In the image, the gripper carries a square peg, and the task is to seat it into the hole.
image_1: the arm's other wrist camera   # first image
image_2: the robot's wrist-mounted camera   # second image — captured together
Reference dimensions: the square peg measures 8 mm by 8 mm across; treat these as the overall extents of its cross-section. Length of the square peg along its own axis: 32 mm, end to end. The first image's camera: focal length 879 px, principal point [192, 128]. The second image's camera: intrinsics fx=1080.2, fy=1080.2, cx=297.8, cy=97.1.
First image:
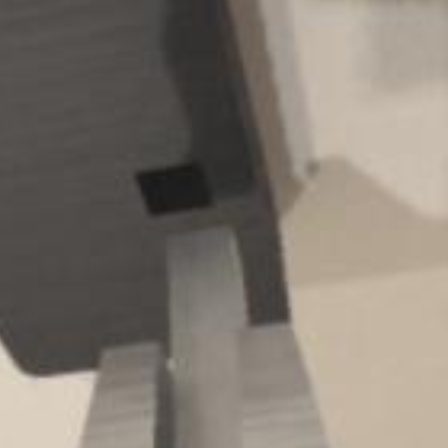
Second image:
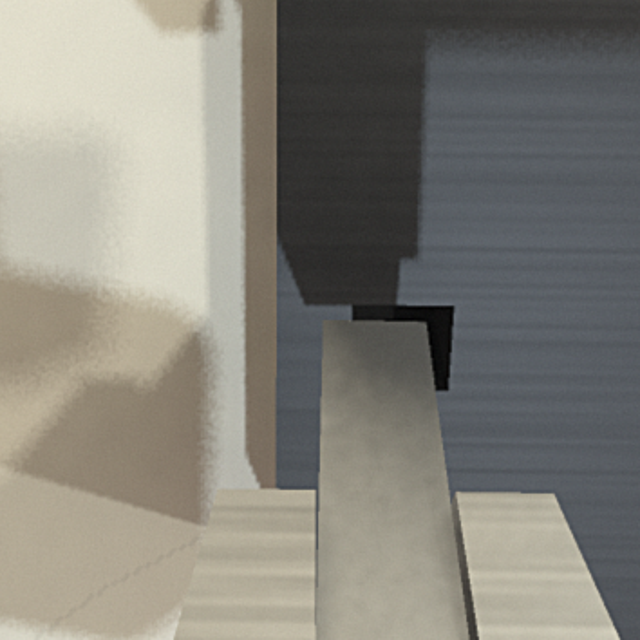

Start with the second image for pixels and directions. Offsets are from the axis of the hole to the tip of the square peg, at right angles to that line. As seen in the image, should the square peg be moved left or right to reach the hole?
Right

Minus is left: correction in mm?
2 mm

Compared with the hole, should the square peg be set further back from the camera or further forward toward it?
Further back

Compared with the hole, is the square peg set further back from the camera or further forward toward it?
Further forward

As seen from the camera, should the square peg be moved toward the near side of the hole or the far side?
far
